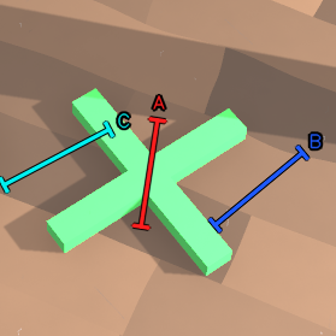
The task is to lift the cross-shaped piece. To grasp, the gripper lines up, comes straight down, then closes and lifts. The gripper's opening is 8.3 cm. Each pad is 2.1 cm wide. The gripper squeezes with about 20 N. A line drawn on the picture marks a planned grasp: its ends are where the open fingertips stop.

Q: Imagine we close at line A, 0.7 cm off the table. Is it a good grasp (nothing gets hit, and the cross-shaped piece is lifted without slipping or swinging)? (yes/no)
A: yes
